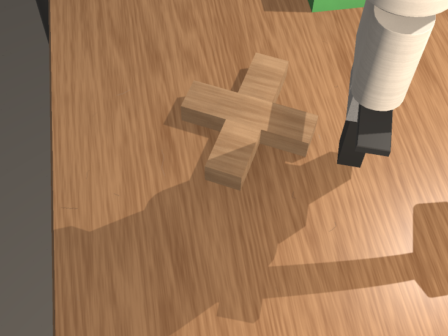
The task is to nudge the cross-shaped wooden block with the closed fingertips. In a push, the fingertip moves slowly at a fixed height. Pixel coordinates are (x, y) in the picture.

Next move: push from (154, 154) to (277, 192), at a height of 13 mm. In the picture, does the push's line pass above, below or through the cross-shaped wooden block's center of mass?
Below it

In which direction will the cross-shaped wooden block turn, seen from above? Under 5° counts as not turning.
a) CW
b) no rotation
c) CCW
c
